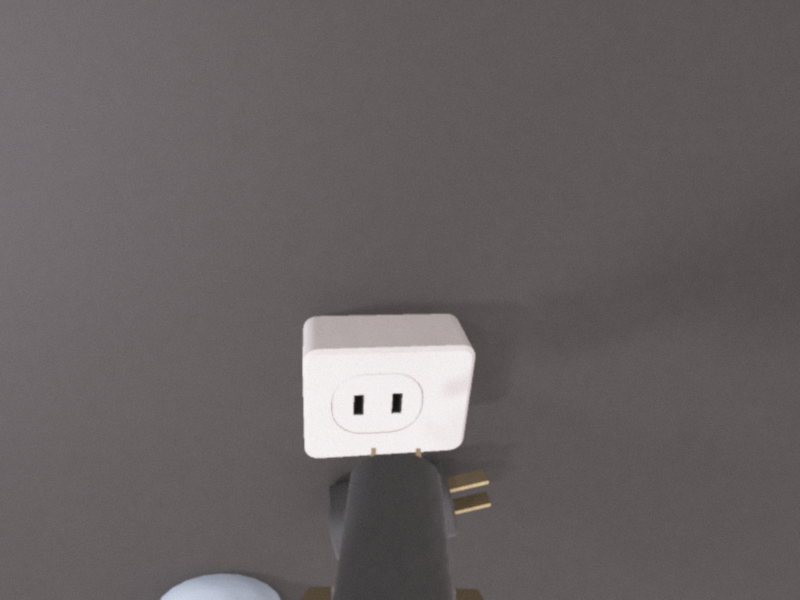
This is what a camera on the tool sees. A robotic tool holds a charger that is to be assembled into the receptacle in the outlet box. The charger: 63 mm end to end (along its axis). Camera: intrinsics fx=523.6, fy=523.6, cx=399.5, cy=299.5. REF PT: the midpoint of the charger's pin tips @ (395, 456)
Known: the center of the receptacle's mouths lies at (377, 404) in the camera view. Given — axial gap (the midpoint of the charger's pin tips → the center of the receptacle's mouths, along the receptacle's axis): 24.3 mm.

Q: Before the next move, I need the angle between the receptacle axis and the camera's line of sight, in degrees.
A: 38
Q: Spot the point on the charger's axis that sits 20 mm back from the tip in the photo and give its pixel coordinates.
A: (395, 505)
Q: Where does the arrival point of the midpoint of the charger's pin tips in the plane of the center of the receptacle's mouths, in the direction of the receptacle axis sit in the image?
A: (385, 403)
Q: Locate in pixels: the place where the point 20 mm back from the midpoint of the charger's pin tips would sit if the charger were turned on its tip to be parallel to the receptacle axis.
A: (407, 511)
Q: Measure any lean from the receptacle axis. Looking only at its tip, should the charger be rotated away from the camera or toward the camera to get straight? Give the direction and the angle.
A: Toward the camera, 7°
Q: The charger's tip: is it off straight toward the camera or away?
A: Away, by 7°.
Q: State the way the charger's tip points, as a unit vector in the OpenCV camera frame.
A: [0.00, -0.35, 0.94]
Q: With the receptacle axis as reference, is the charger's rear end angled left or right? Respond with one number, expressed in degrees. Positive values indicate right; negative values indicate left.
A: -8
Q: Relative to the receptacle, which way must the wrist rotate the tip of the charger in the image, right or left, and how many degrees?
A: Left, 8 degrees
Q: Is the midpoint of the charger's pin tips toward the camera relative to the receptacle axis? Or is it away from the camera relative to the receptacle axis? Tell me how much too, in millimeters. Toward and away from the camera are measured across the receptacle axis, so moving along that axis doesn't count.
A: 0.5 mm away
